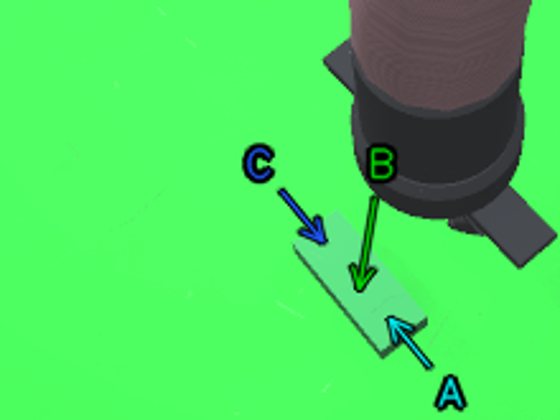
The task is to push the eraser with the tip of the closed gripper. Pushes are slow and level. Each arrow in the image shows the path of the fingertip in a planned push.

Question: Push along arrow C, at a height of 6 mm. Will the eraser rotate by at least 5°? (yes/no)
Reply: no
